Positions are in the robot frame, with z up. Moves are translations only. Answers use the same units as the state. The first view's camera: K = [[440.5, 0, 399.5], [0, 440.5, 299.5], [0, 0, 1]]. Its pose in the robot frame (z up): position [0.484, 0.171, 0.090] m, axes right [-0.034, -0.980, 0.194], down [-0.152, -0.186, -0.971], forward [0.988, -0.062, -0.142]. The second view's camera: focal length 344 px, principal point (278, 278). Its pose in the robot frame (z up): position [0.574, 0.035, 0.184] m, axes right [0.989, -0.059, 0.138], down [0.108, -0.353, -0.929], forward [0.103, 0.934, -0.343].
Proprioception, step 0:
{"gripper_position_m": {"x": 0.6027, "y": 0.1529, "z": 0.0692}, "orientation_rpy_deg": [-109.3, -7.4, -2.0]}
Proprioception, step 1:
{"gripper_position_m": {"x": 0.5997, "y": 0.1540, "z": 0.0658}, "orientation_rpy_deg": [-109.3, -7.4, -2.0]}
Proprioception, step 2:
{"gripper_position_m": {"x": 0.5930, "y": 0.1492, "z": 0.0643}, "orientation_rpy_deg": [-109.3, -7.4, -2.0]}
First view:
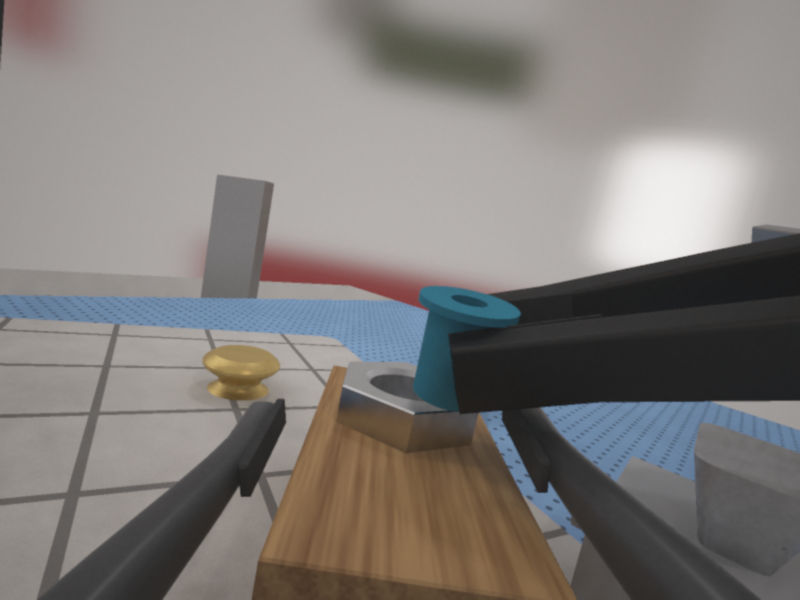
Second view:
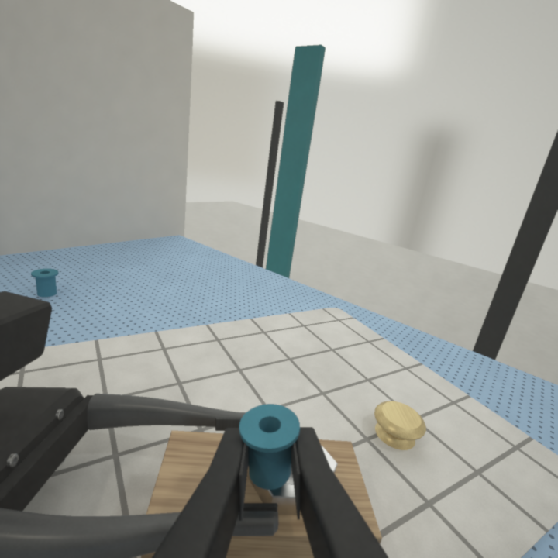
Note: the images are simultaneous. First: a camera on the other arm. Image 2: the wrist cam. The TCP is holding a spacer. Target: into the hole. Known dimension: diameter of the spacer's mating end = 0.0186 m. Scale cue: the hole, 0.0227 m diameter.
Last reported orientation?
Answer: [-109.3, -7.4, -2.0]
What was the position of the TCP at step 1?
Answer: {"x": 0.5997, "y": 0.1540, "z": 0.0658}
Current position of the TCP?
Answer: {"x": 0.5930, "y": 0.1492, "z": 0.0643}
